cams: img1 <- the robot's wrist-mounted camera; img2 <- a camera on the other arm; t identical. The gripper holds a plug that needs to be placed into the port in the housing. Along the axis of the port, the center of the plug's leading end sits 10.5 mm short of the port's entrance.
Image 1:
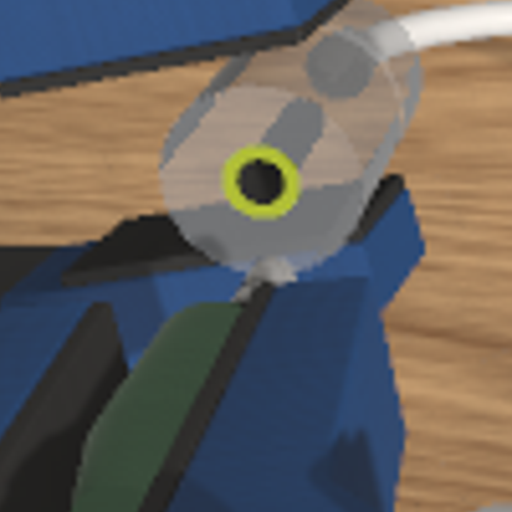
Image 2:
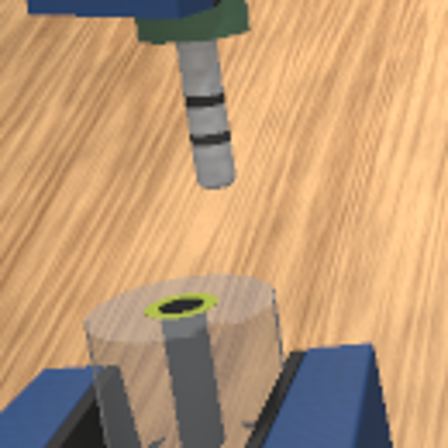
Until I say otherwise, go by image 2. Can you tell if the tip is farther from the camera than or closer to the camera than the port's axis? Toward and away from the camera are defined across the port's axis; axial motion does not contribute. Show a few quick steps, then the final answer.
Image 2: tip at (217, 185), port at (181, 306)
Image 1: tip at (275, 274), port at (261, 182)
Let g be the gap along the axis, d the offset away from image 2's camera, and s the offset to the right in image 2
s ≈ 4.7 mm
In image 2 it looks 10.3 mm out along the axis: 0.94 g + 0.33 d - 0.01 s = 10.3
In image 1 it looks 5.3 mm out along the axis: 0.47 g - 0.83 d + 0.31 s = 5.3
Solving: g = 10.5 mm, d = 1.3 mm
Answer: Farther

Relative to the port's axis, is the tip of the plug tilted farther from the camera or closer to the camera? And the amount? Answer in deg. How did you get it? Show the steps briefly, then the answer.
Tip at (217, 185)
10 mm back along its center line: (201, 78)
If it were straight, that would be at (202, 78)
The difference has a component of 0.0 px farther from the camera
At about 1.83 px/mm, that's 0.0 / 1.83 = 0.0 mm
Its tail end leans asin(0.0 / 10) = 0° that way
Answer: 0 degrees
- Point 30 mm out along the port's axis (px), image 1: (137, 362)
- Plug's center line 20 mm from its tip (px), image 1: (195, 408)
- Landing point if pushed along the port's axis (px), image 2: (233, 292)
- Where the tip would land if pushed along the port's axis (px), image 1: (308, 217)
